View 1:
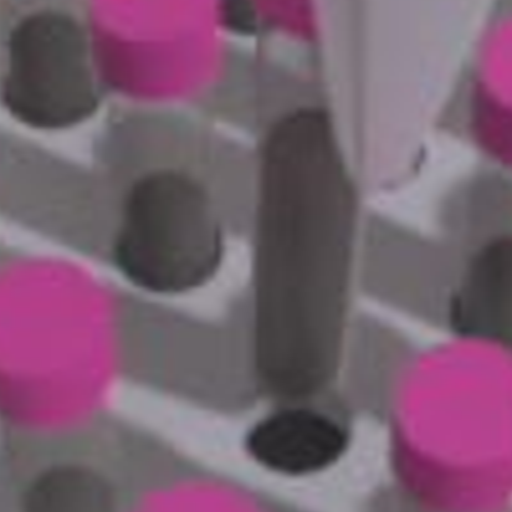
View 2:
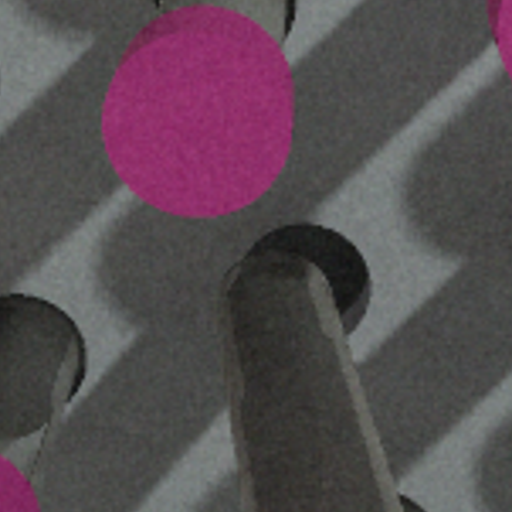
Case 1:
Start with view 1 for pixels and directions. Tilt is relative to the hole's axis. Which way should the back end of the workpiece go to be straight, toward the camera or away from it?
Away from the camera, by 6°.

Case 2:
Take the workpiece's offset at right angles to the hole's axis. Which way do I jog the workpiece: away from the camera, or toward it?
toward
